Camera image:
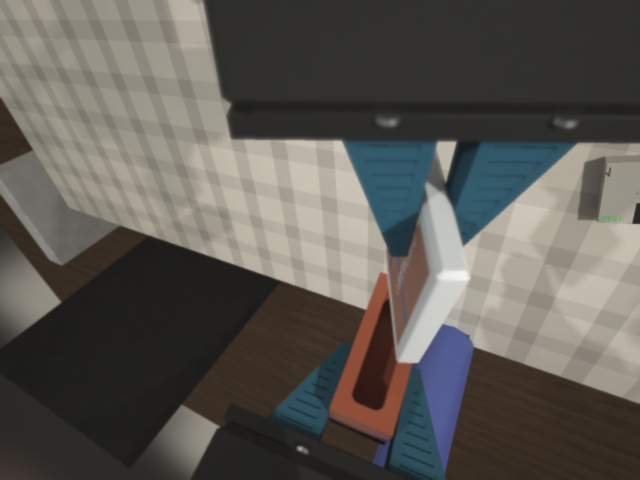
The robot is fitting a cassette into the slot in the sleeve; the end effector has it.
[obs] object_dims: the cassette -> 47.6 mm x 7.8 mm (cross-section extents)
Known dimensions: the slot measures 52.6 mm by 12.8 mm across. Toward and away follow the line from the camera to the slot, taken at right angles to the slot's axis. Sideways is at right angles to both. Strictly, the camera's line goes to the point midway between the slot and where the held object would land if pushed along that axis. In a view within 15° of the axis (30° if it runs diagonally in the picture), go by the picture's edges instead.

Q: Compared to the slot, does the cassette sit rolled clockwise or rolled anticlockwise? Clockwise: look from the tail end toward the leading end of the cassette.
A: anticlockwise

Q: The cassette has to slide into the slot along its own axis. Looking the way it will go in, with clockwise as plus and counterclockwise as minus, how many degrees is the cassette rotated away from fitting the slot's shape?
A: -21°

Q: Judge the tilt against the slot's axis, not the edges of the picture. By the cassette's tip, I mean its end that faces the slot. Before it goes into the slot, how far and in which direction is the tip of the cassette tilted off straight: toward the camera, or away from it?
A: 2° toward the camera

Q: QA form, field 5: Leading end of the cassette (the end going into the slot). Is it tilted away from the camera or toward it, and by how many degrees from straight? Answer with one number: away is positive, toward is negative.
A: -2°

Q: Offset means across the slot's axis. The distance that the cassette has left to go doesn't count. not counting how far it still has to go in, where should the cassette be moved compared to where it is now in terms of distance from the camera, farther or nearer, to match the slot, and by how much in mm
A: nearer, 9 mm

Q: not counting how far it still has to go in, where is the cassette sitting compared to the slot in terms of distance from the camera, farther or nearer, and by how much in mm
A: farther, 9 mm

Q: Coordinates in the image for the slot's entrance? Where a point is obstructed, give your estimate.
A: (385, 343)

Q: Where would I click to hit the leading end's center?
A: (399, 301)

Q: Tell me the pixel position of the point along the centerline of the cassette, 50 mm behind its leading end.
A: (431, 213)

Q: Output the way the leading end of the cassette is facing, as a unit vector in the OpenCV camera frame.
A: [0.00, 0.61, 0.79]

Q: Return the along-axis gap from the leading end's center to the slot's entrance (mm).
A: 21 mm

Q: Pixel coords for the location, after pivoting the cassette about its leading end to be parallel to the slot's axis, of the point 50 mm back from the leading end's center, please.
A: (431, 216)

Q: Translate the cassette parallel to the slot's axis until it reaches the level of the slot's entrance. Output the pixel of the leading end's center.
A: (391, 324)
